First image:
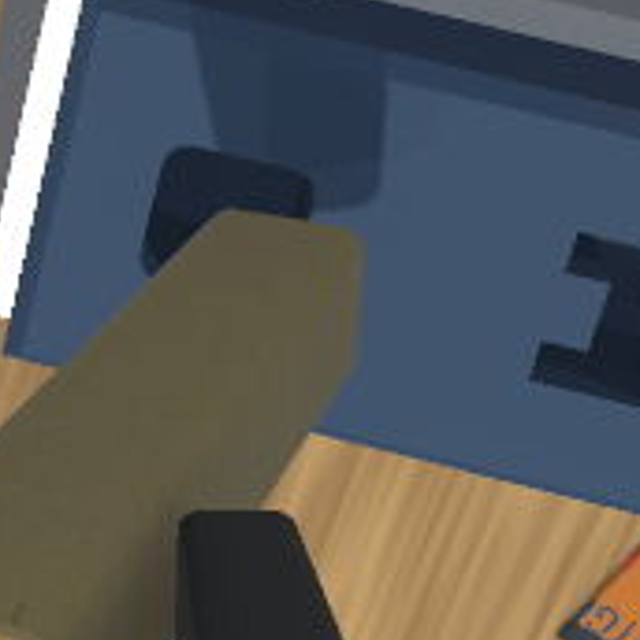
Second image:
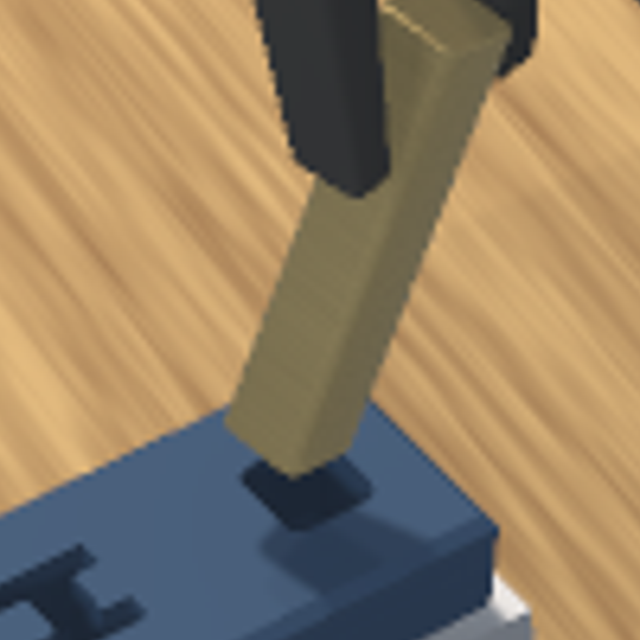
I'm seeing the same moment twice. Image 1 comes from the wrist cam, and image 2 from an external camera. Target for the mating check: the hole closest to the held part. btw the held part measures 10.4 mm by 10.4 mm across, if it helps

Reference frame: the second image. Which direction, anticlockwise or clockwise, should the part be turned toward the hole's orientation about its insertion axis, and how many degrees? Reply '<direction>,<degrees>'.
clockwise,11
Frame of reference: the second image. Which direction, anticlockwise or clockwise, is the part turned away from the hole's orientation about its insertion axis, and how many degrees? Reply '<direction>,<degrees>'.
anticlockwise,11
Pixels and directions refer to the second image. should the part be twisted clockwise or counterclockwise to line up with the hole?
clockwise
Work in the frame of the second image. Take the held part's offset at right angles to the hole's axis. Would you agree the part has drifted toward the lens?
Yes
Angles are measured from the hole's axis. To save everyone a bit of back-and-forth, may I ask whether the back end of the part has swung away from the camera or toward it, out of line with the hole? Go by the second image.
Away
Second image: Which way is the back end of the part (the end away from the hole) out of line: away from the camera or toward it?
Away from the camera
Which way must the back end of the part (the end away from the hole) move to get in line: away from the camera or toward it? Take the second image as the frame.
Toward it
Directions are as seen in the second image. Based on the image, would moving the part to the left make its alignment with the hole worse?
Yes
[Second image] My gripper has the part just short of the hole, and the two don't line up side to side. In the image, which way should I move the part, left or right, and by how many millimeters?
Right, 2.6 mm
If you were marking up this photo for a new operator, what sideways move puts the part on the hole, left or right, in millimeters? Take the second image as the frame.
Right, 2.6 mm
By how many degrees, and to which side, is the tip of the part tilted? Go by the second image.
13° to the left
